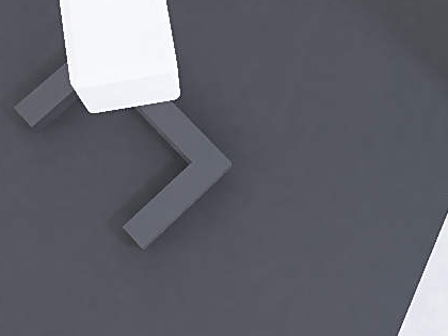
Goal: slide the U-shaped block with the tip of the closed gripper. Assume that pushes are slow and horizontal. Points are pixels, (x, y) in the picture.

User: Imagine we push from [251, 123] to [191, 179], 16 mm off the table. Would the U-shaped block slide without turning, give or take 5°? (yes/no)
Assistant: no
